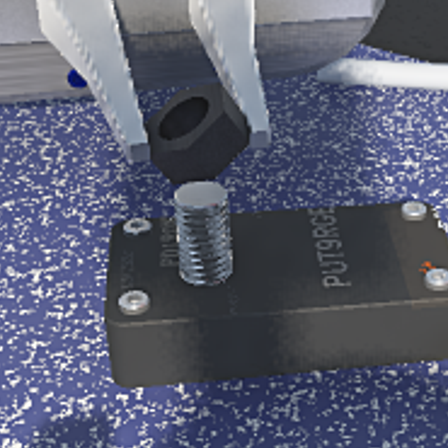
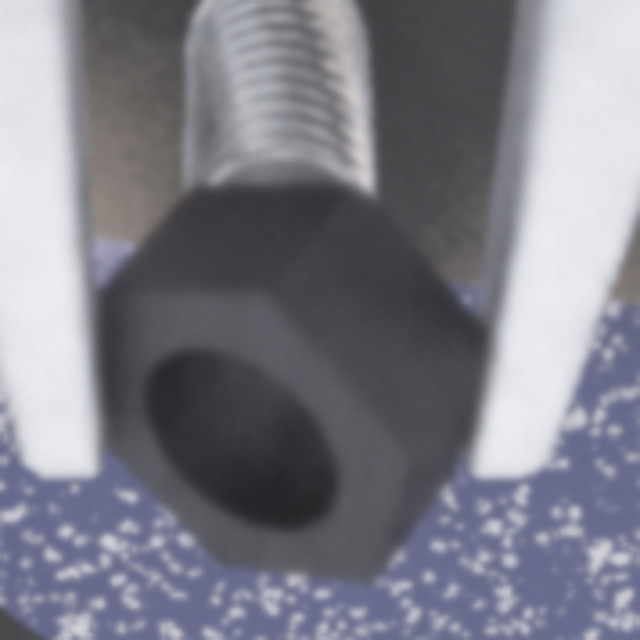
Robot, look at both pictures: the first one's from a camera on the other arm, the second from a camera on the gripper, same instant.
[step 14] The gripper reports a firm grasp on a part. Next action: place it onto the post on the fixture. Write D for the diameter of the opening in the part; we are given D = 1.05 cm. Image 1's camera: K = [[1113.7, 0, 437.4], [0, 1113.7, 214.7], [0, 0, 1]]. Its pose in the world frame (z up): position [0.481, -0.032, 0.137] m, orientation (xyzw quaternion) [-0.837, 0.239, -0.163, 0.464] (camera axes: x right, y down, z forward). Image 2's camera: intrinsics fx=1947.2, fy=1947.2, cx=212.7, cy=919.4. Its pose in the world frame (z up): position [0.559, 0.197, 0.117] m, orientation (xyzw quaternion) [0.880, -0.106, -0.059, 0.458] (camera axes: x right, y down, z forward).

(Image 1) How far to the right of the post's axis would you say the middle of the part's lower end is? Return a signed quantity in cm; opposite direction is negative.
0.21
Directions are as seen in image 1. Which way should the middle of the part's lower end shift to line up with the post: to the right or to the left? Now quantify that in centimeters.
0.21 cm left
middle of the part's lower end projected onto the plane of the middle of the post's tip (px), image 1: (212, 189)
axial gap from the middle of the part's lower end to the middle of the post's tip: 0.82 cm
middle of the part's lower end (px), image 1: (210, 150)
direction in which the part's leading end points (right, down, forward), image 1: [0.41, 0.63, 0.66]
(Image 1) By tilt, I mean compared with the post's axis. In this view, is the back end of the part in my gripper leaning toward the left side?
Yes
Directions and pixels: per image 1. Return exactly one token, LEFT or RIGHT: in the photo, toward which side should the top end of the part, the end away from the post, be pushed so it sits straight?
RIGHT
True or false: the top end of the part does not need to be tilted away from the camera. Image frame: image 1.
False
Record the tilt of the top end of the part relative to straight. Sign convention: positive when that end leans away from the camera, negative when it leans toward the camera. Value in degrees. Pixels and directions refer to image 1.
-9°
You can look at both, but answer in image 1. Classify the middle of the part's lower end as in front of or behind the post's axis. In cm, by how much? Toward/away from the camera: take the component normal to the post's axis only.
0.11 cm behind
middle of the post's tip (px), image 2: (281, 237)
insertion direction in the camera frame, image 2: [0.01, -0.82, 0.57]
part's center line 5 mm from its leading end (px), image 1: (194, 131)
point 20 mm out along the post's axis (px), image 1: (194, 94)
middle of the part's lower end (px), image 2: (331, 330)
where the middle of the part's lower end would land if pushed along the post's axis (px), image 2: (326, 223)
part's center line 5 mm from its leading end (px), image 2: (278, 395)
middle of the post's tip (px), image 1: (200, 193)
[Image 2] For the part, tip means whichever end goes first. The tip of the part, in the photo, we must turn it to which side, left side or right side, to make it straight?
left
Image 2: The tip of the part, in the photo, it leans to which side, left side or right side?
right
